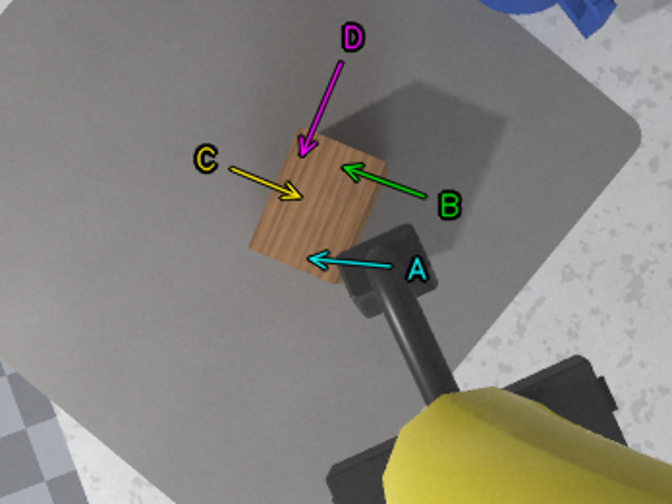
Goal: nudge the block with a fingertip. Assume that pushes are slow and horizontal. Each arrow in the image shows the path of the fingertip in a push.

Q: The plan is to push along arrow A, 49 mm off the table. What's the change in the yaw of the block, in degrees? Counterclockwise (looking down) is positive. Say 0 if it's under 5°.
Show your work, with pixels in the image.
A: The push goes from (390, 266) to (310, 258).
In the image, it goes mostly left.
The center of mass is at (320, 207).
The push's line passes below the center of mass.
Pushing left, below the center of mass, turns it clockwise.
Answer: -31
